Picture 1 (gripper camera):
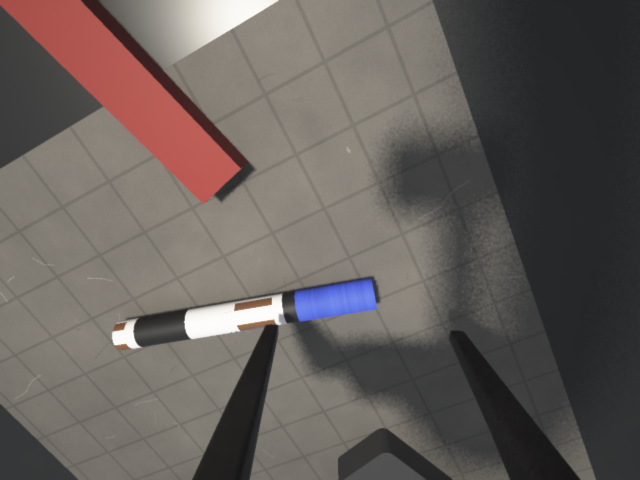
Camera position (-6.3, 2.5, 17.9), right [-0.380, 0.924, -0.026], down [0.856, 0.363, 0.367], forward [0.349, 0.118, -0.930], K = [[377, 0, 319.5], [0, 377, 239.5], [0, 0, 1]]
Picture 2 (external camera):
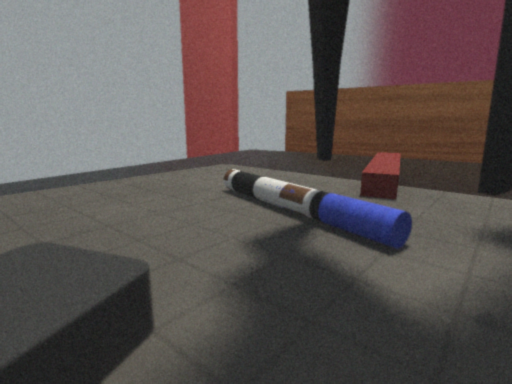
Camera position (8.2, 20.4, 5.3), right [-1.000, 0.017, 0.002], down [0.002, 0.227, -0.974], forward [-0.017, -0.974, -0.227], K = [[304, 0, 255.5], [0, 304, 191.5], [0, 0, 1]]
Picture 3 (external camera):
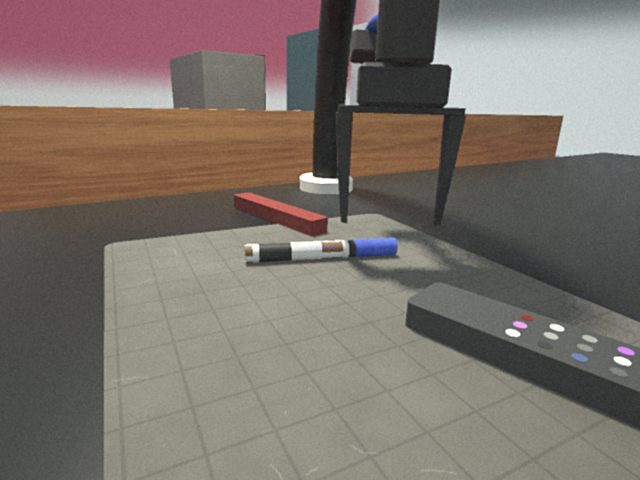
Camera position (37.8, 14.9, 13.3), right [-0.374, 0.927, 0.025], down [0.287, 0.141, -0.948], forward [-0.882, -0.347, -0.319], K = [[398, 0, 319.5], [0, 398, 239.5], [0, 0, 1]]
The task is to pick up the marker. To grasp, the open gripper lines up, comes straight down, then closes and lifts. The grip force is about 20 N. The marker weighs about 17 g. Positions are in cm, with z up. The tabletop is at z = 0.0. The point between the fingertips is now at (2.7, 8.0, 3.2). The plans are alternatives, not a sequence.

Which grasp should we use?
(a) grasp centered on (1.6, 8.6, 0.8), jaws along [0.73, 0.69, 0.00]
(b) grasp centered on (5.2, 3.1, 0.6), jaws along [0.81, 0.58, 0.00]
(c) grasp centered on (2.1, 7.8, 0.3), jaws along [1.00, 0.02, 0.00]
(b)

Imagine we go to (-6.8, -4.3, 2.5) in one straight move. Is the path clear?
Yes.

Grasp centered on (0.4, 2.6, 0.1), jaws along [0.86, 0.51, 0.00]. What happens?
A finger hits the marker on the way in.
